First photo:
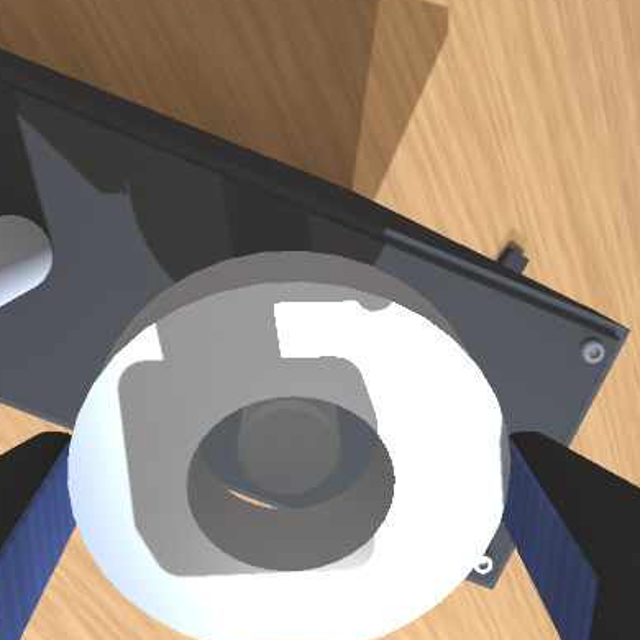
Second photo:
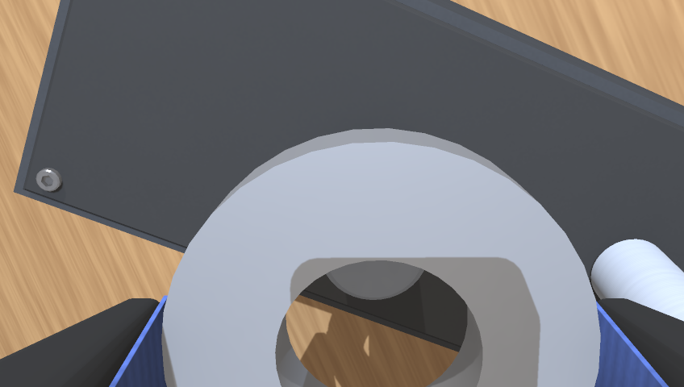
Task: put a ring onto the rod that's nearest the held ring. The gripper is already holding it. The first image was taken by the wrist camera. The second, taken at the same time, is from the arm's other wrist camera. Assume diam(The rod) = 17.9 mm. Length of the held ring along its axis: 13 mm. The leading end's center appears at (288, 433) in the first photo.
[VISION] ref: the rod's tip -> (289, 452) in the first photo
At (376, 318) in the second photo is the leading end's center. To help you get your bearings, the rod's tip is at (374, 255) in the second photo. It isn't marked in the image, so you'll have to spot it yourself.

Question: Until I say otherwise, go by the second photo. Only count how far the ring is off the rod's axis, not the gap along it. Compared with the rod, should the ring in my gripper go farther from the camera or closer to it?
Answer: It should go closer to the camera.
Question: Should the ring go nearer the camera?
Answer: Yes
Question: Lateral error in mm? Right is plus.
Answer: -0.7 mm
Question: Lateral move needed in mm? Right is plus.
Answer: 0.7 mm
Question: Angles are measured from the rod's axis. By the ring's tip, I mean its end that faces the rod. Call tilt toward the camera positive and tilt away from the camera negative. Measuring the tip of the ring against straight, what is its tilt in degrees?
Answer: -8°
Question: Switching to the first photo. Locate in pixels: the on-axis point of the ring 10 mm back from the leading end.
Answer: (290, 475)
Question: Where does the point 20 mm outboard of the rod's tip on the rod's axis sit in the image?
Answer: (288, 524)
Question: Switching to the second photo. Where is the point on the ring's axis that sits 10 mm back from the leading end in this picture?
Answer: (378, 349)
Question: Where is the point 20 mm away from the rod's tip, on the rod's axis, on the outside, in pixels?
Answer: (381, 324)
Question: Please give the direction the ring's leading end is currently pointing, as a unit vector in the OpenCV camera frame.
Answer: [0.03, -0.24, 0.97]
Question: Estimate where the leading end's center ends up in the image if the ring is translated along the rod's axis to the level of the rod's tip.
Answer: (374, 293)
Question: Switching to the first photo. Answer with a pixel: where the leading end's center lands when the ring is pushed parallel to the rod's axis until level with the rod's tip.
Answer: (288, 412)
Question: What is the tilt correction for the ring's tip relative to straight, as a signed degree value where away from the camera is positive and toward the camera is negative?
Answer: +8°
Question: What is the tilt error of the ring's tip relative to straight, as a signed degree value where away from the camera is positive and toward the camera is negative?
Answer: -8°
